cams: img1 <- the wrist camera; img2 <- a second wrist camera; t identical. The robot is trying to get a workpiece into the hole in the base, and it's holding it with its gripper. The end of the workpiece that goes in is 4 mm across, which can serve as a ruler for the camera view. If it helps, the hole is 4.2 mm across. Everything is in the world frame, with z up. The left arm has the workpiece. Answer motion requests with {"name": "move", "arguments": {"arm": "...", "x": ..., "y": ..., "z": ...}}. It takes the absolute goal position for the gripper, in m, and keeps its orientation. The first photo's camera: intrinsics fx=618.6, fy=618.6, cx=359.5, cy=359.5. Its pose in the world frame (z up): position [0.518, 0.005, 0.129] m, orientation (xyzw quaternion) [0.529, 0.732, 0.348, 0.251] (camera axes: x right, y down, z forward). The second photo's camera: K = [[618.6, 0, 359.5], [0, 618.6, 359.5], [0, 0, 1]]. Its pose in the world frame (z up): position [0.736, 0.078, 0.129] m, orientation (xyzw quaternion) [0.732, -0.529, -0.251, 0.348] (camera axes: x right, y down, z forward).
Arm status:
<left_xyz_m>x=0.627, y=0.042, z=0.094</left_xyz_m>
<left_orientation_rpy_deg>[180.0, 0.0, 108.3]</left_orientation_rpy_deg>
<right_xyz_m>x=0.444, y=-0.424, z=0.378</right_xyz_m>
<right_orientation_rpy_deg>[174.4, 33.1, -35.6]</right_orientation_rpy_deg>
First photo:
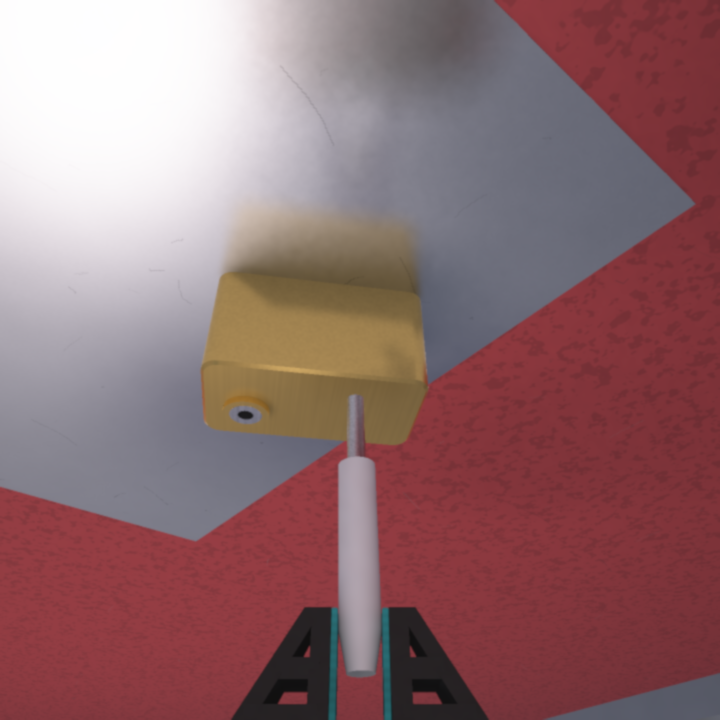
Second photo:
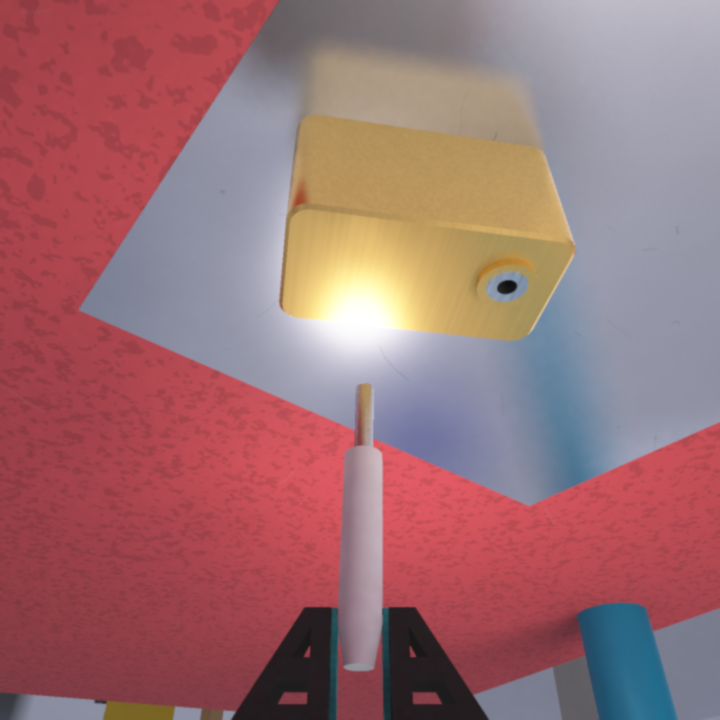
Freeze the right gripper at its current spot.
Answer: {"name": "move", "arguments": {"arm": "right", "x": 0.444, "y": -0.424, "z": 0.378}}
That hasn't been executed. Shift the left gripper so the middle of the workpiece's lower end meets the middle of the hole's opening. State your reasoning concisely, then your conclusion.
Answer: Now at x=0.627, y=0.042, z=0.094
Move by x=0.030, y=-0.021, z=-0.010
x: 0.627 + 0.030 = 0.657
y: 0.042 - 0.021 = 0.021
z: 0.094 - 0.010 = 0.084
So: {"name": "move", "arguments": {"arm": "left", "x": 0.657, "y": 0.021, "z": 0.084}}
